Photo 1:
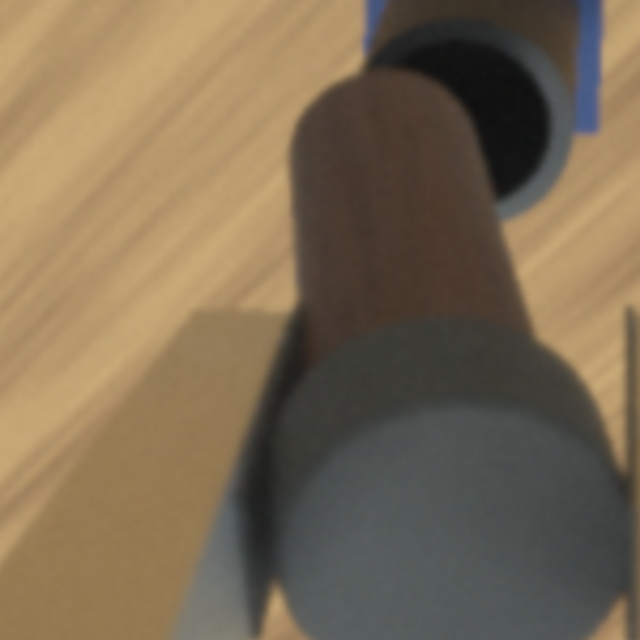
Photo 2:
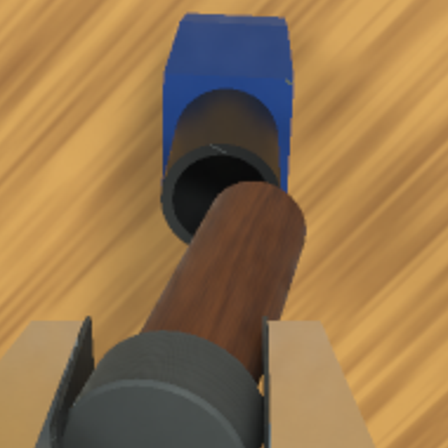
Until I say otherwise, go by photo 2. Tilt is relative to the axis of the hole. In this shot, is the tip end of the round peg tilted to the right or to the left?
It's tilted to the right.
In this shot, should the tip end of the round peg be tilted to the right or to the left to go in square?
It should be tilted to the left.
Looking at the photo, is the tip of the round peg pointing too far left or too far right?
It's pointing too far right.
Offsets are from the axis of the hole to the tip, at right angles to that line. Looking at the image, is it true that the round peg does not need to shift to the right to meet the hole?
Yes
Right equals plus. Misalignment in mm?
6.1 mm
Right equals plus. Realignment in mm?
-6.1 mm
